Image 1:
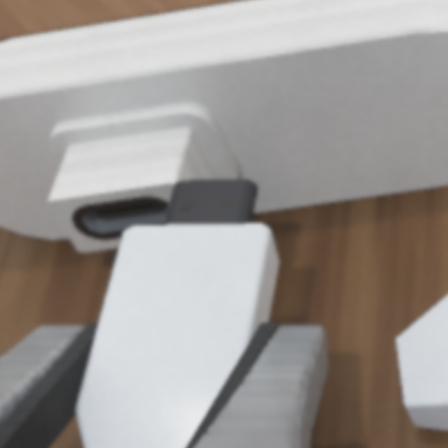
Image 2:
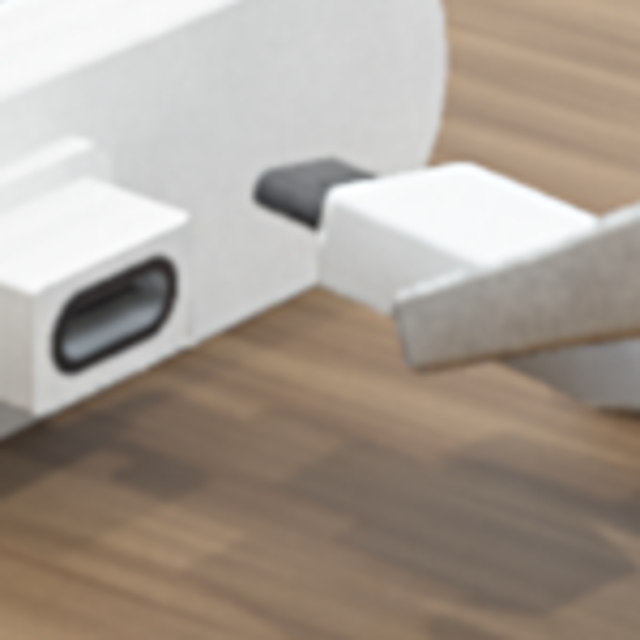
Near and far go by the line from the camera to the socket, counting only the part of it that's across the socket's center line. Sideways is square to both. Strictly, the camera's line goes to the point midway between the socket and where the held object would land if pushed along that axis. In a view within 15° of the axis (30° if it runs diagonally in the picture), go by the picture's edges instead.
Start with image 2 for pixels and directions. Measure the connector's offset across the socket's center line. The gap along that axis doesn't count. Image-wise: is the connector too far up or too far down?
Too far up
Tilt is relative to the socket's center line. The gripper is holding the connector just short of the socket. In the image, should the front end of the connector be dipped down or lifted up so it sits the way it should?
down
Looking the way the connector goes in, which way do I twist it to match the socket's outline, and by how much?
Counterclockwise, 11°
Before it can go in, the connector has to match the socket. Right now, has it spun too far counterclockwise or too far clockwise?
clockwise
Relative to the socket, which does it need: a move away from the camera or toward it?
toward
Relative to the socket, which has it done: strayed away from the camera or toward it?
away
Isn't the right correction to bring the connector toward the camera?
Yes
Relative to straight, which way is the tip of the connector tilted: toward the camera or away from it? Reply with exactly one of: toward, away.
toward
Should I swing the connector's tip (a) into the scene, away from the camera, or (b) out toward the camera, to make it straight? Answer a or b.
a
